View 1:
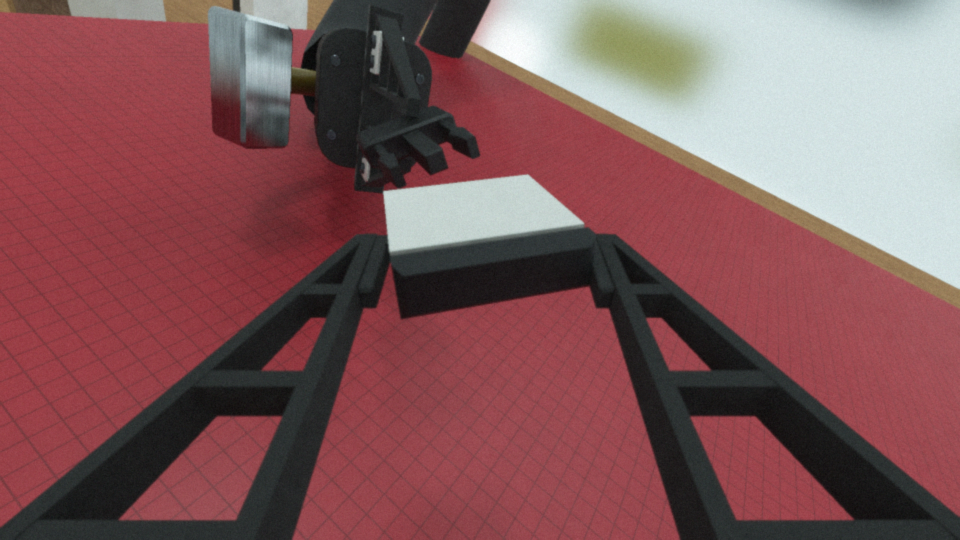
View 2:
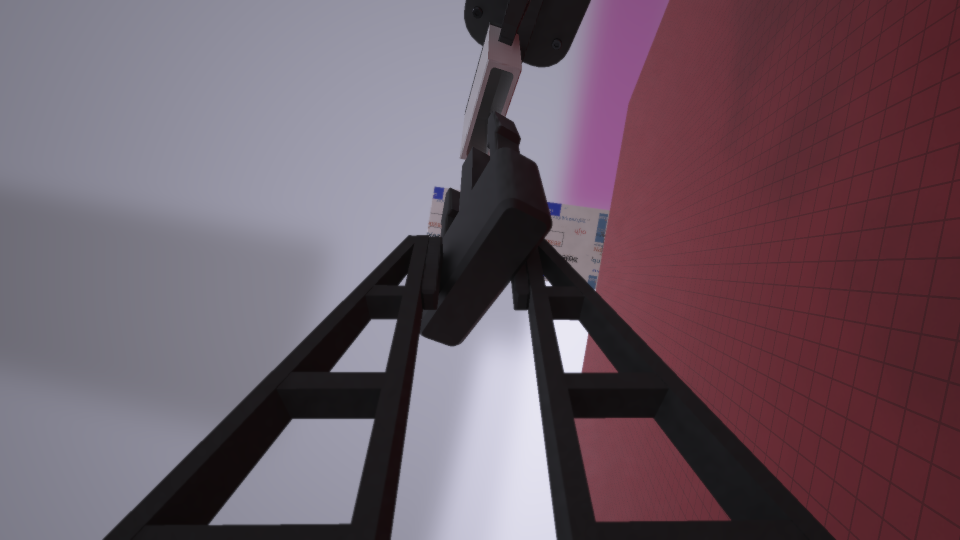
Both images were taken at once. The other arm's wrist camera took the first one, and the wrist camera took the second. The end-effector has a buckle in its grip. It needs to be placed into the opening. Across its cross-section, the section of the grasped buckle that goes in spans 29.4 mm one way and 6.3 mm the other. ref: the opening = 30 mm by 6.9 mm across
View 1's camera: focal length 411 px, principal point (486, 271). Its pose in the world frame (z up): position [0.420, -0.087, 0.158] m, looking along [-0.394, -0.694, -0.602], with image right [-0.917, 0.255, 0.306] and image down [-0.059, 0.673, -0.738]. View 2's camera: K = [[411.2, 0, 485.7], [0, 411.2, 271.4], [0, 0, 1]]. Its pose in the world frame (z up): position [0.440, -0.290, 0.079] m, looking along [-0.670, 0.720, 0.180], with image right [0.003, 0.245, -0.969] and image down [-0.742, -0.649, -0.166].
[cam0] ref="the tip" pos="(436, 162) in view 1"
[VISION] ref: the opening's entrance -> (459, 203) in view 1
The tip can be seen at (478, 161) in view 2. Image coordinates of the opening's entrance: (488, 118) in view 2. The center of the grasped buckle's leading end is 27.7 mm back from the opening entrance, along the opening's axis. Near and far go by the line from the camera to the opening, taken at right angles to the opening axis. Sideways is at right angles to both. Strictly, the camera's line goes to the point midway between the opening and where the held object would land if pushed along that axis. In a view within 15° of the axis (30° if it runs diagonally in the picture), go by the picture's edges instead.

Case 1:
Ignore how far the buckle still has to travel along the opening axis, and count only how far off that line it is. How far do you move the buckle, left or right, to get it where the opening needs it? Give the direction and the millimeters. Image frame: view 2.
2.2 mm right
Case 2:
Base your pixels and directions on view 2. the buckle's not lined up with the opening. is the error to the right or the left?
to the left
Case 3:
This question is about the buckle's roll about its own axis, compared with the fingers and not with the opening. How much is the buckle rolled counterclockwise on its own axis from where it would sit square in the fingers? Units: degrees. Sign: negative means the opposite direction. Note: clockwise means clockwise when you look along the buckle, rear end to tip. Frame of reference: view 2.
-28
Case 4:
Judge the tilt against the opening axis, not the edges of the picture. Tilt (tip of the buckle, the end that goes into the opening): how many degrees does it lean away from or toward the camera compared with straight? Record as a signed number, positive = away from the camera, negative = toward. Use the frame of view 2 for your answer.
8°
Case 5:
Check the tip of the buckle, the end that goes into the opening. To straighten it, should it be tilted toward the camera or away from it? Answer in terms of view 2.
Toward the camera
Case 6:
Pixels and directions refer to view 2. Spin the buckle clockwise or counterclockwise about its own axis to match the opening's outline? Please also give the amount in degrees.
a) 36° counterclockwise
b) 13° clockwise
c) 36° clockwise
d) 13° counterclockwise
d
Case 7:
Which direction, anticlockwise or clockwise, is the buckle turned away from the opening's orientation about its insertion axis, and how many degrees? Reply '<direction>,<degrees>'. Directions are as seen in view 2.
clockwise,13
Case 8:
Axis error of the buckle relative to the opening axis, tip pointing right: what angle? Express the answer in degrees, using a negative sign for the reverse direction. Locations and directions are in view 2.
-2
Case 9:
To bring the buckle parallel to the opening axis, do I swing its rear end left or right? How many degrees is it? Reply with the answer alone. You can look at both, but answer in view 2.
Left, 2°
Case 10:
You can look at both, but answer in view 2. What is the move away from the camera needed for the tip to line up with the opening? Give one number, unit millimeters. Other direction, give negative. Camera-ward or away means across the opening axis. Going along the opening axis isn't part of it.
1.8
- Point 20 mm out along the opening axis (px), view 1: (445, 178)
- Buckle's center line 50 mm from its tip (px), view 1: (400, 130)
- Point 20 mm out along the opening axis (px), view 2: (486, 152)
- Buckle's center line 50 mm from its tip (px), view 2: (478, 286)
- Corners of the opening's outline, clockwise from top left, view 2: (491, 66), (514, 73), (485, 161), (465, 156)
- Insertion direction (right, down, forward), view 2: [0.02, -0.73, 0.69]
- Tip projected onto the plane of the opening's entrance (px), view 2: (481, 112)
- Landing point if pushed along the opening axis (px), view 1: (453, 193)
